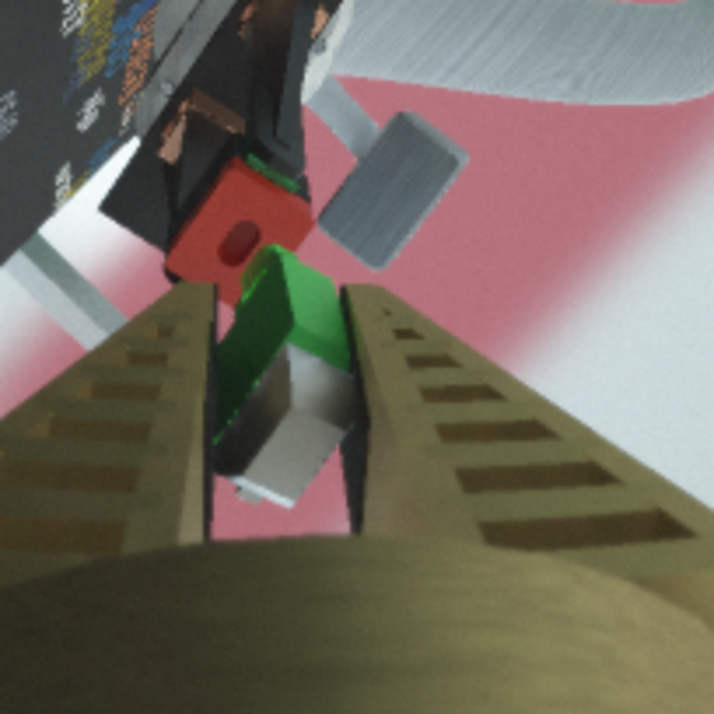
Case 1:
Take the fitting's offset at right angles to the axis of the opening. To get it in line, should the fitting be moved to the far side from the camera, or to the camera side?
To the far side from the camera, 5 mm.
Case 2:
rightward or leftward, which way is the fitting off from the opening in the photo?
rightward
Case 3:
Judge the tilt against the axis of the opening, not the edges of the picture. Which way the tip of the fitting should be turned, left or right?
It should be turned to the right.
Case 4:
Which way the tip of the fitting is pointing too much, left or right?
It points too much to the left.
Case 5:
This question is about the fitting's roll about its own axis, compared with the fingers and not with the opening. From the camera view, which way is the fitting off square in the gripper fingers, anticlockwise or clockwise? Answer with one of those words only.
clockwise
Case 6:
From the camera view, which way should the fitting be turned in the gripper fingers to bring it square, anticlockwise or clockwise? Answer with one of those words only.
anticlockwise
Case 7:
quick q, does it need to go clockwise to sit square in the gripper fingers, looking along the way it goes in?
no
